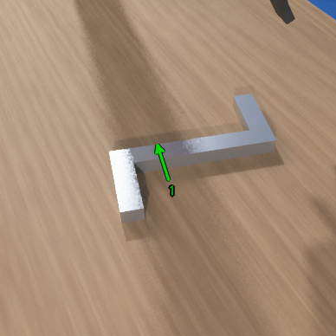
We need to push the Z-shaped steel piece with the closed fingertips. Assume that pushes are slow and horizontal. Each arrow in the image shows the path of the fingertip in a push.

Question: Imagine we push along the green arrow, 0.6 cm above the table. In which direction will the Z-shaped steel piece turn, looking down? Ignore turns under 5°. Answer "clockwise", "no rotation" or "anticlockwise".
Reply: clockwise
